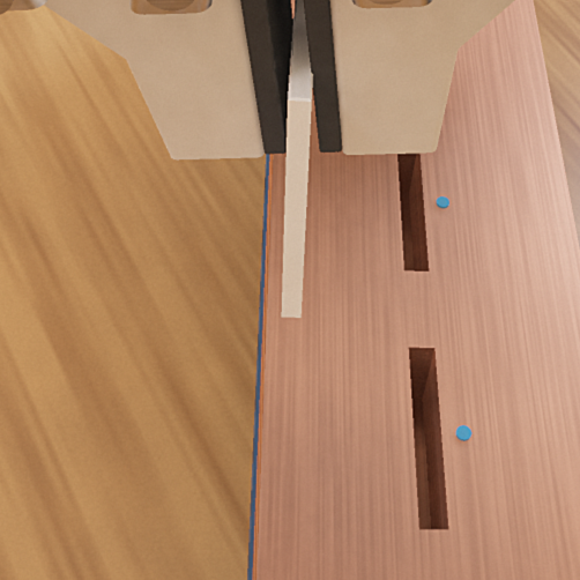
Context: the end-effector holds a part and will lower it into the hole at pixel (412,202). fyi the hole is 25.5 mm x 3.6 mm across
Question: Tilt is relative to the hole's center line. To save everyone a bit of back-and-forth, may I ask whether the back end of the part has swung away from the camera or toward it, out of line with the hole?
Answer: Away

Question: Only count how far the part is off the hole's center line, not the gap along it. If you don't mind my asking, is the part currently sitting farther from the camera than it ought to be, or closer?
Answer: closer

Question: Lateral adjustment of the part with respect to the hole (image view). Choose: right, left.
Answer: Right

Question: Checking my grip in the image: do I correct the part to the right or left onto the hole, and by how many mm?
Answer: Right, 14 mm

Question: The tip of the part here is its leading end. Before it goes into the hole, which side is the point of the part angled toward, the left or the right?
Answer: It's angled toward the right.

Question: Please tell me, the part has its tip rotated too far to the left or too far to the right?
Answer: Too far to the right.

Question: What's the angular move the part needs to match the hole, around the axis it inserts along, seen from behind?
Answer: 1.6 degrees counterclockwise

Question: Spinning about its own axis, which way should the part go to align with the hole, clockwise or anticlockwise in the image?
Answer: It should go anticlockwise.
